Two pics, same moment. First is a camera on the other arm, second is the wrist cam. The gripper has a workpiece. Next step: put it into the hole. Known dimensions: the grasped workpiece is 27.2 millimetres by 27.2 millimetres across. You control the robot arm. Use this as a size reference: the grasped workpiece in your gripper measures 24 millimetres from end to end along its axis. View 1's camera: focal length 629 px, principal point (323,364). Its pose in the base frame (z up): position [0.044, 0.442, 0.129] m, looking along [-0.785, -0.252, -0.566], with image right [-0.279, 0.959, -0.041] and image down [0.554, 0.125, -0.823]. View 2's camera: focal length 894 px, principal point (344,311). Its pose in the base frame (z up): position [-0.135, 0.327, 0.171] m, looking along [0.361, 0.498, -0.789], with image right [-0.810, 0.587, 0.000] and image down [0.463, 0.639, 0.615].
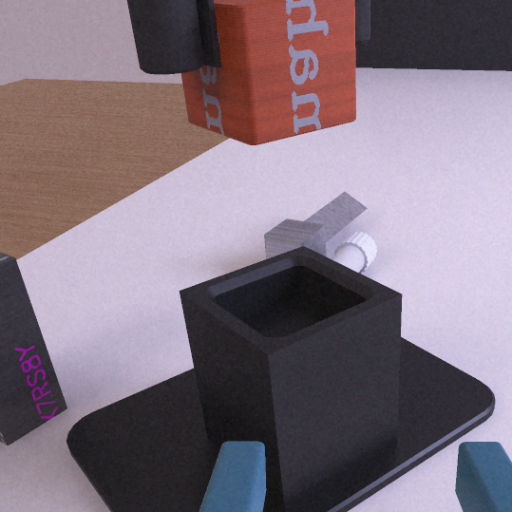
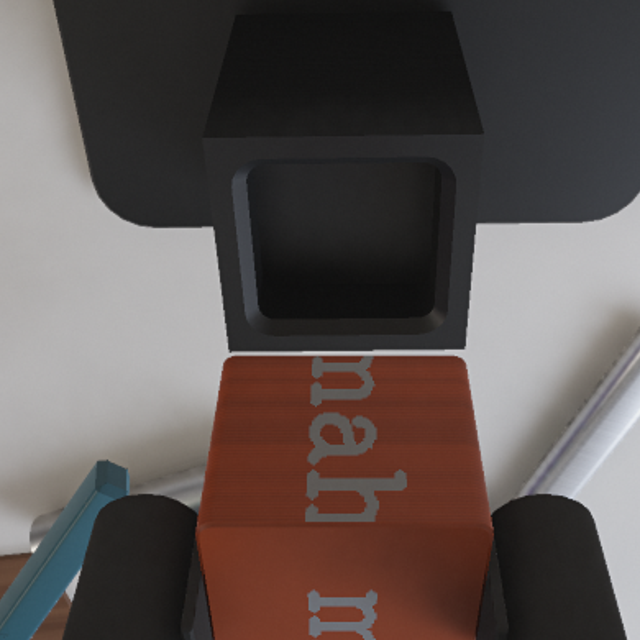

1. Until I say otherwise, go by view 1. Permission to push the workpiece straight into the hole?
No. Move the workpiece 0.9 mm closer to the camera. Then push it straight in.
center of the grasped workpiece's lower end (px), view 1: (271,121)
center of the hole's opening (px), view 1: (288,292)
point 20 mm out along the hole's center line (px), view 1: (282,216)
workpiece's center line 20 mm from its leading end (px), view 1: (262,17)
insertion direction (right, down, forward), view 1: [0.04, 0.82, 0.57]
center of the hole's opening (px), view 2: (345,253)
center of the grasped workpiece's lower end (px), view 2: (344,439)
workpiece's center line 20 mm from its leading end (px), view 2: (344,581)
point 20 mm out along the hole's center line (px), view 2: (345,333)
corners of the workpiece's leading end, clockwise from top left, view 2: (221,353), (467,353), (450,513), (239,512)
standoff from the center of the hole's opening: 41.3 mm
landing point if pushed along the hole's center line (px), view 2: (344,247)
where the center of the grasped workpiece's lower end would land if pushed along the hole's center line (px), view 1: (285,290)
